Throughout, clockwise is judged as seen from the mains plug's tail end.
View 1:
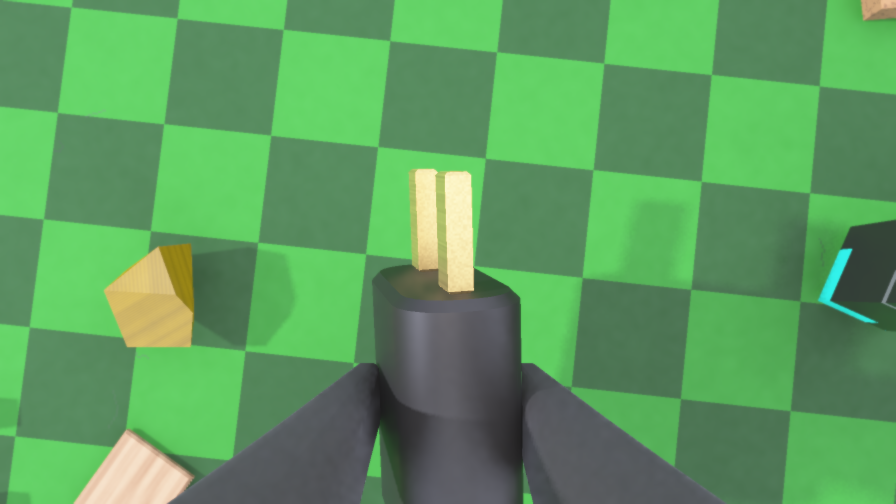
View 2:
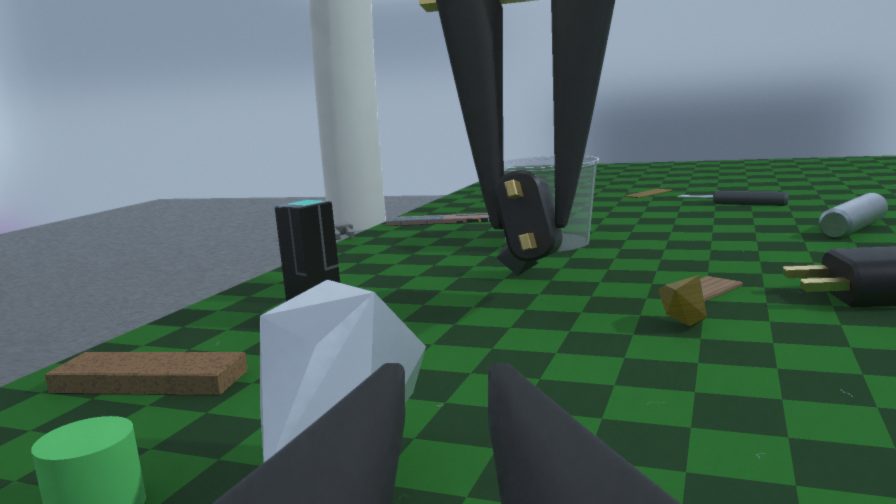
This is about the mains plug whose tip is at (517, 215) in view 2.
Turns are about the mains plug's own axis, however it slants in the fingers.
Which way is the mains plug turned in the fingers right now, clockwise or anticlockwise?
Clockwise
